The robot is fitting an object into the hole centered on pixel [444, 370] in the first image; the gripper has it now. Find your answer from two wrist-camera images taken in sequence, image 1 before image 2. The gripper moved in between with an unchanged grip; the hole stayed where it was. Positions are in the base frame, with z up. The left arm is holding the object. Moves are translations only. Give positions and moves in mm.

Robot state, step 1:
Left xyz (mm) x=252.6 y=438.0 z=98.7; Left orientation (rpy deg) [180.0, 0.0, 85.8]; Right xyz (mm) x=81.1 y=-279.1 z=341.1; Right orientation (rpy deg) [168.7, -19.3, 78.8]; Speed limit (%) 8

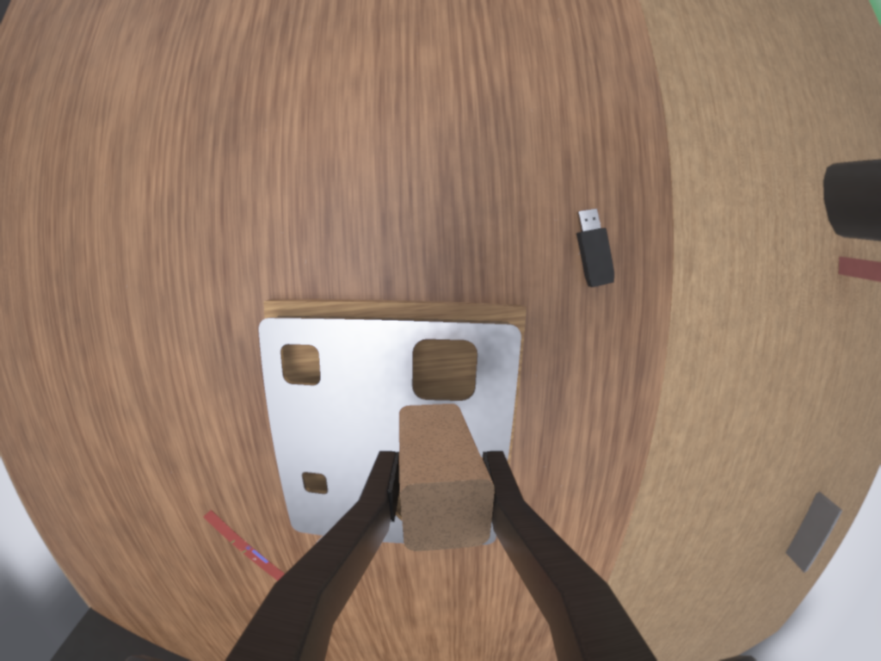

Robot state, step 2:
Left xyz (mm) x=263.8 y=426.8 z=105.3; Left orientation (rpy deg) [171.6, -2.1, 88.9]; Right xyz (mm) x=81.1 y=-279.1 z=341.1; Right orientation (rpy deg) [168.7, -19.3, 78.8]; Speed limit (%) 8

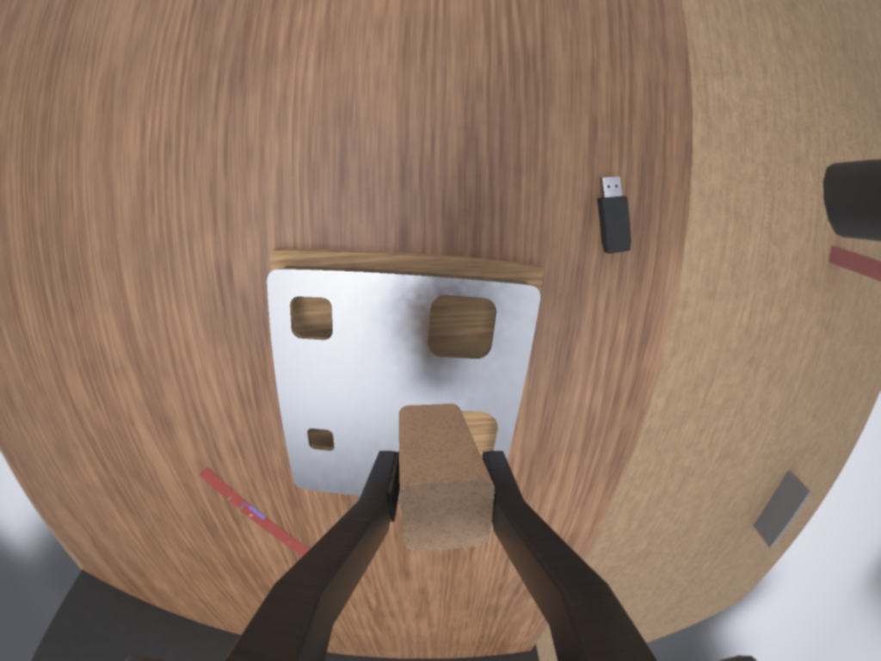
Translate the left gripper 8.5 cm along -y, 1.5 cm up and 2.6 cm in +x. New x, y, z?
x=289.8 y=341.8 z=120.3
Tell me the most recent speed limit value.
8%
